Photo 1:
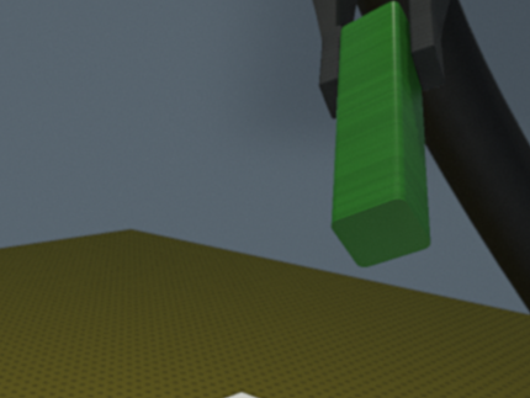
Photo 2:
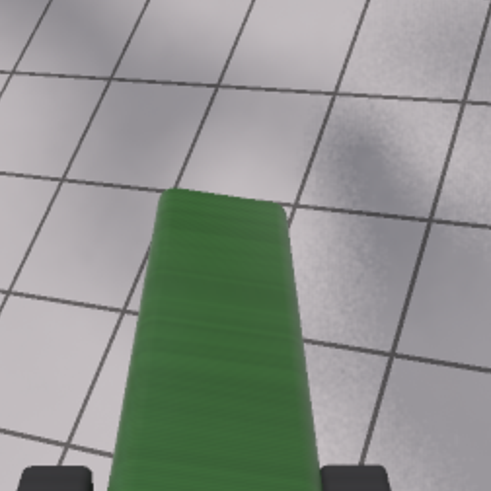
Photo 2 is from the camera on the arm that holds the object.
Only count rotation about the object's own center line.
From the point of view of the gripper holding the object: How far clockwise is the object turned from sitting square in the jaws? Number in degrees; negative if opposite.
9
